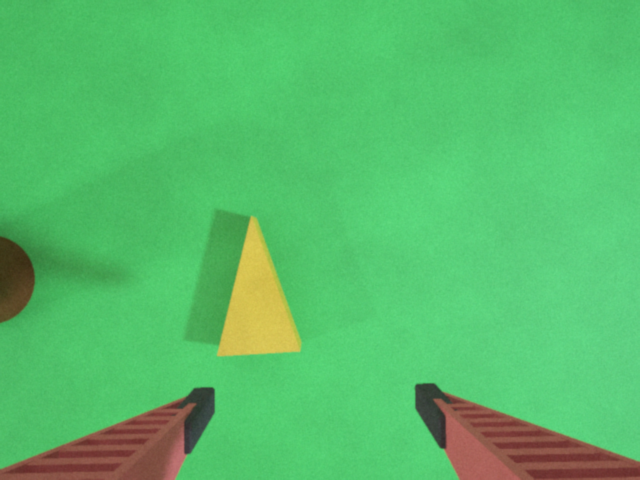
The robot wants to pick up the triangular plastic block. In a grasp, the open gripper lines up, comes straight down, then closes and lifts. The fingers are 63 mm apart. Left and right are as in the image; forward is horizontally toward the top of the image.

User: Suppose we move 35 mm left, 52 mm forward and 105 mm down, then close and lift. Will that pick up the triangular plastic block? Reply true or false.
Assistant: true
